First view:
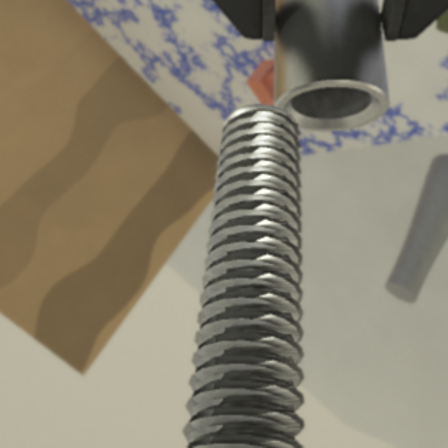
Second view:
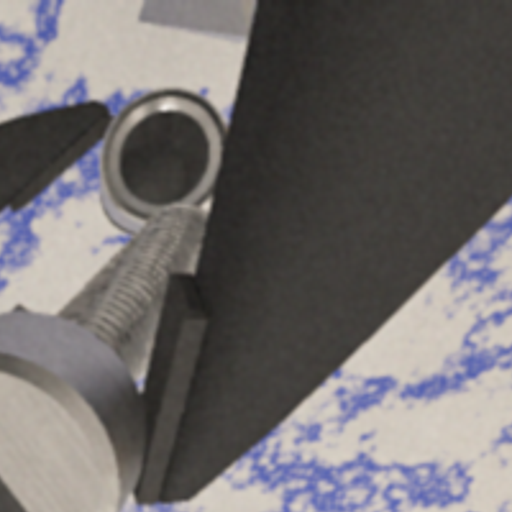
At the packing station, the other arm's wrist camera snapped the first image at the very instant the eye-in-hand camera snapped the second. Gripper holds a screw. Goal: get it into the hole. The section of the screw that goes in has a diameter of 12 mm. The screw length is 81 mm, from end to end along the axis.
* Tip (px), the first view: (261,130)
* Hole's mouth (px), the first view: (331,109)
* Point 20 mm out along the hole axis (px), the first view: (338,231)
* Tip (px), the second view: (181,245)
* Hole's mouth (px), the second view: (164,157)
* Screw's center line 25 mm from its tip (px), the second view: (139,295)
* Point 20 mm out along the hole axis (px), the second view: (173,143)
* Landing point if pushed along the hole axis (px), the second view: (178,245)
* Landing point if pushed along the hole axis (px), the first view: (261,94)
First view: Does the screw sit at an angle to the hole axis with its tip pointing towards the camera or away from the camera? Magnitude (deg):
20.7° away
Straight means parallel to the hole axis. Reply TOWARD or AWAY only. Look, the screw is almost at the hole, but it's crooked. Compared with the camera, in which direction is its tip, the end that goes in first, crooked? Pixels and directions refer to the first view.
AWAY
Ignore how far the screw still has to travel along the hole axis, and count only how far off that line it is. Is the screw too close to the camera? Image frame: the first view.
Yes.
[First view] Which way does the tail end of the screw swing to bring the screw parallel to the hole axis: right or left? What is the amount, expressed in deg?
0.9° right
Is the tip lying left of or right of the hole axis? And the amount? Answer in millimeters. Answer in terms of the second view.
3.1 mm right
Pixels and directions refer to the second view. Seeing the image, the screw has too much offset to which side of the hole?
The right
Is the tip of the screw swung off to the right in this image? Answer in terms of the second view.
Yes.
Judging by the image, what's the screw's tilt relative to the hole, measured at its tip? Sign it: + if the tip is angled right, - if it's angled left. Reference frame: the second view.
14.4°
